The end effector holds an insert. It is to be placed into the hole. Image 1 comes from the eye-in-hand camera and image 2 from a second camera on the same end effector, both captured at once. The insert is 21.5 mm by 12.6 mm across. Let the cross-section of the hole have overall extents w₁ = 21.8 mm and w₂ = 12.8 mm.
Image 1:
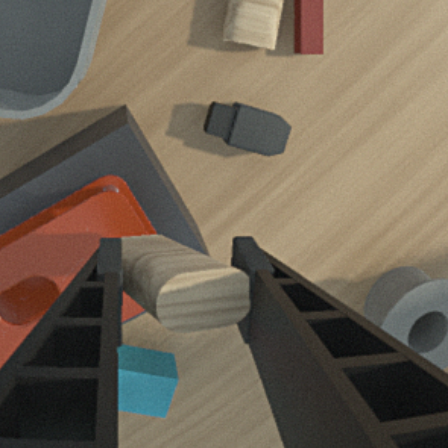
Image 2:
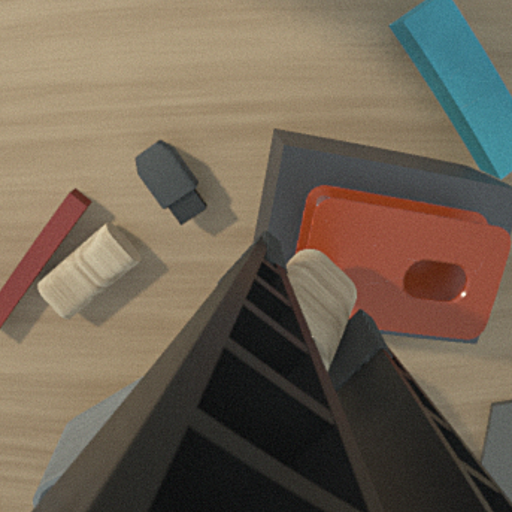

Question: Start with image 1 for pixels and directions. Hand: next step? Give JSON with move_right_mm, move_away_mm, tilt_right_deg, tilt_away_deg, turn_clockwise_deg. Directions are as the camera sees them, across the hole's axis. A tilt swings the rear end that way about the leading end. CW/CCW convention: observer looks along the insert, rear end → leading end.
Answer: {"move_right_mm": -29.9, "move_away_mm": 25.4, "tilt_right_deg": -14, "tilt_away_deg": 13, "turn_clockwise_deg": -31}
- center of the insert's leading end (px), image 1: x=138, y=258
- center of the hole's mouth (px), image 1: x=26, y=302
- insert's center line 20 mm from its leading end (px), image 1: x=165, y=275
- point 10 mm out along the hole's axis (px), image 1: x=21, y=317
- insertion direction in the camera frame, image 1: [0.00, -0.23, 0.97]
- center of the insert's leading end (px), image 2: x=322, y=282
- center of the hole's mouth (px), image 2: x=436, y=282
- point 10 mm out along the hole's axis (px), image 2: x=447, y=294
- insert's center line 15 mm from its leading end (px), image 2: x=311, y=300
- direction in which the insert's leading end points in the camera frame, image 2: [0.32, -0.17, 0.93]
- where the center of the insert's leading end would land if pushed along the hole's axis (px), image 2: x=316, y=265
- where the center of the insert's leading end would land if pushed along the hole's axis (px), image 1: x=137, y=241
